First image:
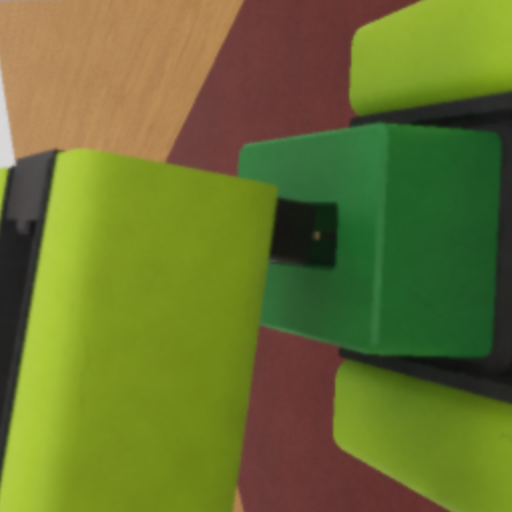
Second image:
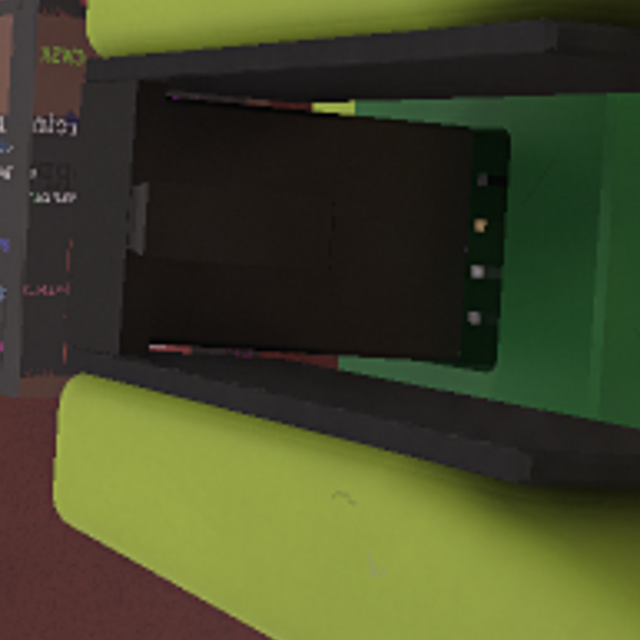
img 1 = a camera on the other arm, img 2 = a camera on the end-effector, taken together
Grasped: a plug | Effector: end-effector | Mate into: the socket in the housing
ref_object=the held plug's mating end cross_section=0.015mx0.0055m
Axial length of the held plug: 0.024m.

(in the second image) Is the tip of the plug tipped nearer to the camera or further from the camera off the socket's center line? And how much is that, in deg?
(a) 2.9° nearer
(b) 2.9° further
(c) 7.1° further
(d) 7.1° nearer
d
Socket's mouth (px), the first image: (295, 234)
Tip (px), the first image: (275, 233)
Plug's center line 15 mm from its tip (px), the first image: (124, 205)
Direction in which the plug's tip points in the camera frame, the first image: [0.97, 0.18, 0.18]
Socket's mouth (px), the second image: (461, 247)
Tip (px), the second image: (437, 242)
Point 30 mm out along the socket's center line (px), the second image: (79, 215)
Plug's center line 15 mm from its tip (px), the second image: (232, 225)
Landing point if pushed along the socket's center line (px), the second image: (461, 244)
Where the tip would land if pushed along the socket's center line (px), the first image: (295, 234)
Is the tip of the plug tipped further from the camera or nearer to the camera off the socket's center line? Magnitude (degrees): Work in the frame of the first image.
0.1° nearer
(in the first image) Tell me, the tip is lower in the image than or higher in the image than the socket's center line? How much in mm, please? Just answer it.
0 mm
